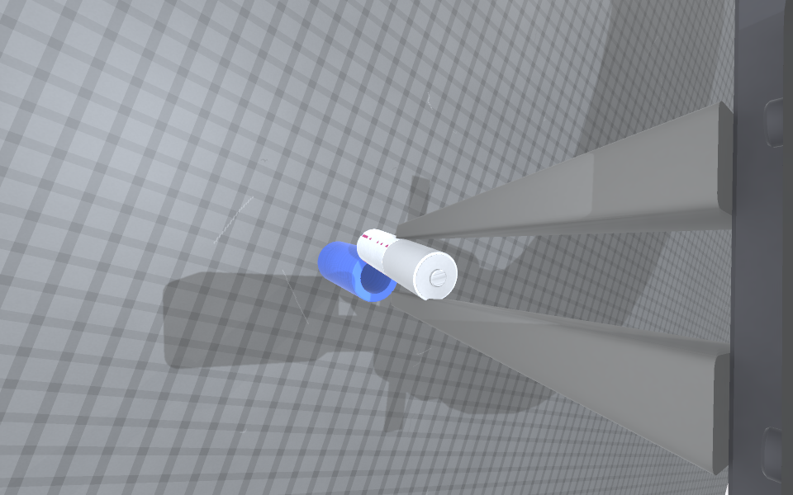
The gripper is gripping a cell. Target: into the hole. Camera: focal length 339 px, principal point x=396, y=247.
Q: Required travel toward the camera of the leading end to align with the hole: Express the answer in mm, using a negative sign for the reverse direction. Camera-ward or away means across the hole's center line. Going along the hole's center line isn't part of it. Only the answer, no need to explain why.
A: -7.5
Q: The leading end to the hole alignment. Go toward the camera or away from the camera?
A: away
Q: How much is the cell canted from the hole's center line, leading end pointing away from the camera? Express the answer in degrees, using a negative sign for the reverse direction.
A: +4
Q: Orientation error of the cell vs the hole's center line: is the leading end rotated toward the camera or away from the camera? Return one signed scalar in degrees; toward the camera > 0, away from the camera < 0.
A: -4
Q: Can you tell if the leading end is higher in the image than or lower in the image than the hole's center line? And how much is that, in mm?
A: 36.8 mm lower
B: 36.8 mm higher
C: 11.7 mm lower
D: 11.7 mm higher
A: D
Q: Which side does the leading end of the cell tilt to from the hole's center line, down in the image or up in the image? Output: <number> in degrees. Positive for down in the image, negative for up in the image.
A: -6
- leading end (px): x=373, y=246
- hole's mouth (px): x=376, y=276
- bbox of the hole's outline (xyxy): [360, 259, 391, 293]
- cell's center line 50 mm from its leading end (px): x=436, y=277
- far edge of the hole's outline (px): x=390, y=280
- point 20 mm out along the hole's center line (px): x=400, y=285
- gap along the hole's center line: 3.5 mm
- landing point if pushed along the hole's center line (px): x=369, y=245
